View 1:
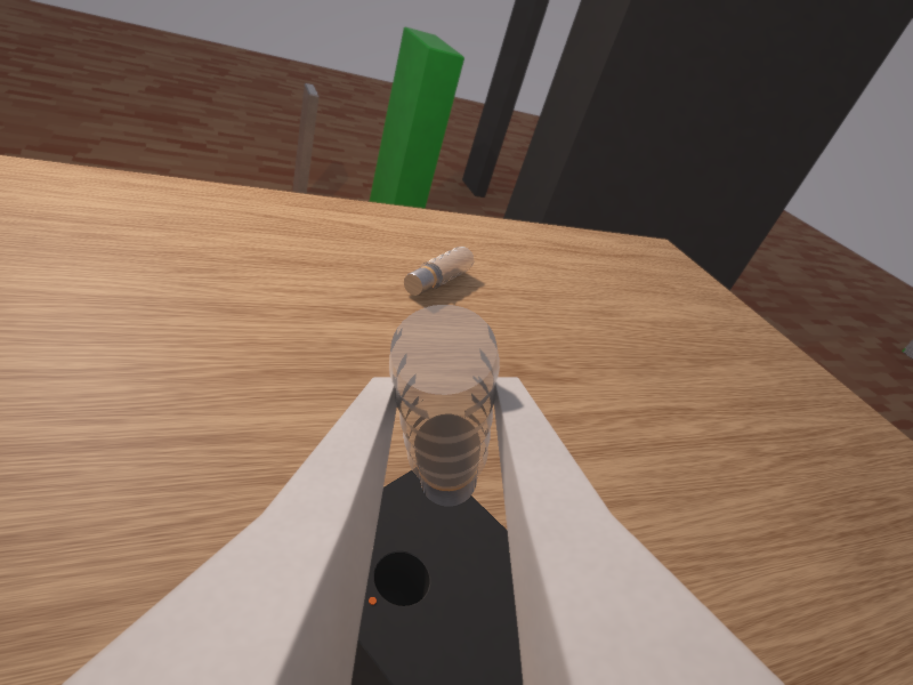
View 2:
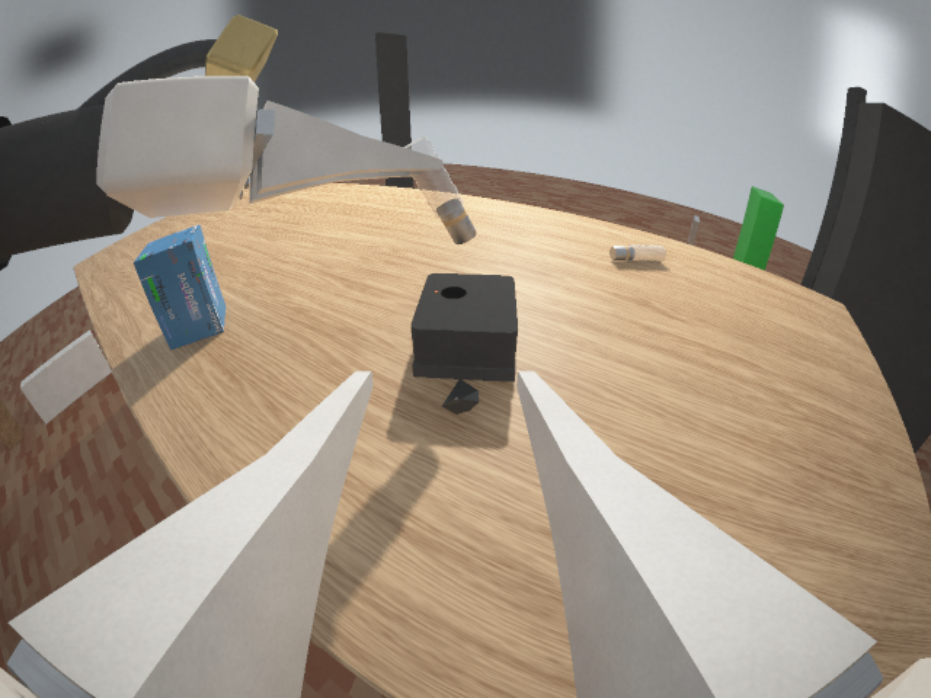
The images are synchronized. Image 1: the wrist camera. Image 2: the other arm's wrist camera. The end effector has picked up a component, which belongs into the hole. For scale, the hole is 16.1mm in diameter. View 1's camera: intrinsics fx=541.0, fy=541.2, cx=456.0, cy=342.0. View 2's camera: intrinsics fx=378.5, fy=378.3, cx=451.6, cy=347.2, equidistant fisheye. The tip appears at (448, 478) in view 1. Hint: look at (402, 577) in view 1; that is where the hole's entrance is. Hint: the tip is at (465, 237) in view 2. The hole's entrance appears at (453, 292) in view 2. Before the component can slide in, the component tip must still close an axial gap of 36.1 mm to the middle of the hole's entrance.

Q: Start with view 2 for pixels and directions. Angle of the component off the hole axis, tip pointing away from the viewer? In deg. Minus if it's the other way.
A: 2

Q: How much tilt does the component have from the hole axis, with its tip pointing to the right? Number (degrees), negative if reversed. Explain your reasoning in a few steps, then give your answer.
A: Tip at (465, 237)
50 mm back along its center line: (424, 165)
If it were straight, that would be at (465, 154)
The difference has a component of 41.2 px to the left
At about 1.85 px/mm, that's 41.2 / 1.85 = 22.3 mm
Its back end leans asin(22.3 / 50) = 26° that way, so its tip points to the right
So: 26
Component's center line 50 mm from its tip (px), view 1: (445, 388)
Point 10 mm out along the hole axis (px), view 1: (410, 558)
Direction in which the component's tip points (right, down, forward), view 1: [0.00, 0.54, 0.84]
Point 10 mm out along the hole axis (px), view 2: (453, 278)
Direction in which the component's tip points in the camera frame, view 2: [0.47, 0.69, 0.55]
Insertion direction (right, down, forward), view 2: [0.02, 0.79, 0.61]
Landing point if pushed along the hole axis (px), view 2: (466, 291)
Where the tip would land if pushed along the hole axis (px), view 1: (416, 556)

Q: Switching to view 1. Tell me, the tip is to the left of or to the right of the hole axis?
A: Right

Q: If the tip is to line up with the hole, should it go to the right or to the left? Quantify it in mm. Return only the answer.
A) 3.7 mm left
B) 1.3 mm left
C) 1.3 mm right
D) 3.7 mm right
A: B
